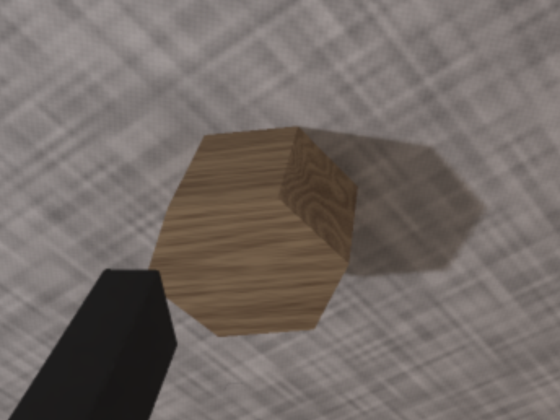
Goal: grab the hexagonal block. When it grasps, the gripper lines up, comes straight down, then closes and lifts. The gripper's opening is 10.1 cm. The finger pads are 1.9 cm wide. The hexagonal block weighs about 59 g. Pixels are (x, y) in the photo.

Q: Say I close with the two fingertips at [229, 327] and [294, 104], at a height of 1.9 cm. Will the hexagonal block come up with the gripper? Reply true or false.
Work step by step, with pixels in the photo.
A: Way in: clear.
The fingers overlap it by 1.8 cm from their tips.
Width at the pads: 6.3 cm
Once gripped, the pads press on it head-on.
Weight: about 59 g
Center of mass: [258, 230], 0.1 cm horizontally from the middle of where it's gripped
The pads can hold that.
Answer: true
